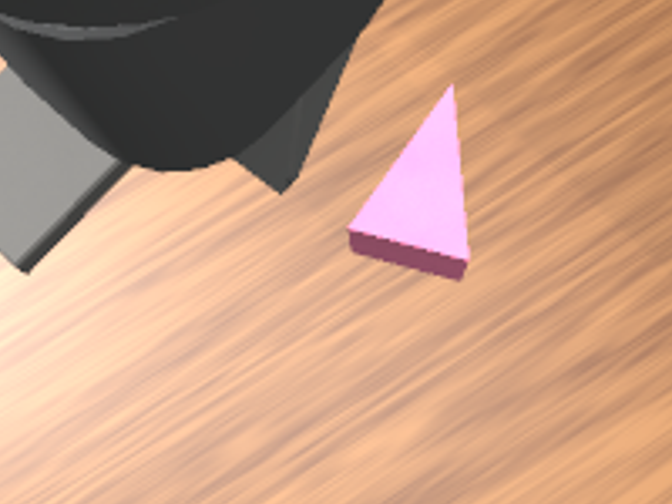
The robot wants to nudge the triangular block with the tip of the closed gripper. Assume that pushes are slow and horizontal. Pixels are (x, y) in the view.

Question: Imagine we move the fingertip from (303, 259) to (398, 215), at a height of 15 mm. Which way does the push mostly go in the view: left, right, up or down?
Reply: right

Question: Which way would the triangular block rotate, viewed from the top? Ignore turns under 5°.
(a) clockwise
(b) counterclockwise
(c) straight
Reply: c
